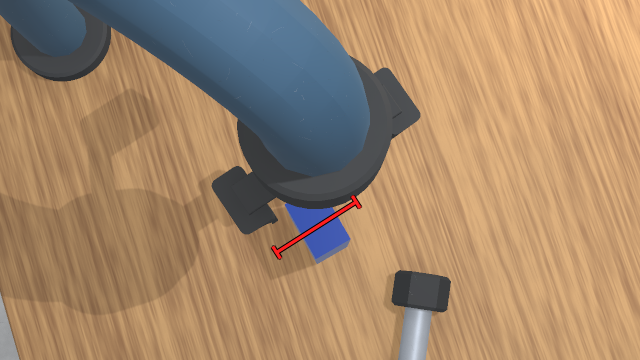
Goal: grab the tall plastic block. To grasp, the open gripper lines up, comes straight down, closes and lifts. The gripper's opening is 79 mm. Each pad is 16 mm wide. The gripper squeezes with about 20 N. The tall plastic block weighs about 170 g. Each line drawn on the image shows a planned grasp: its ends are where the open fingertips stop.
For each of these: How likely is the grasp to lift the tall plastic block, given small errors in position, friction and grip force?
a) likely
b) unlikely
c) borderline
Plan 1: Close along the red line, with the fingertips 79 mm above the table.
a
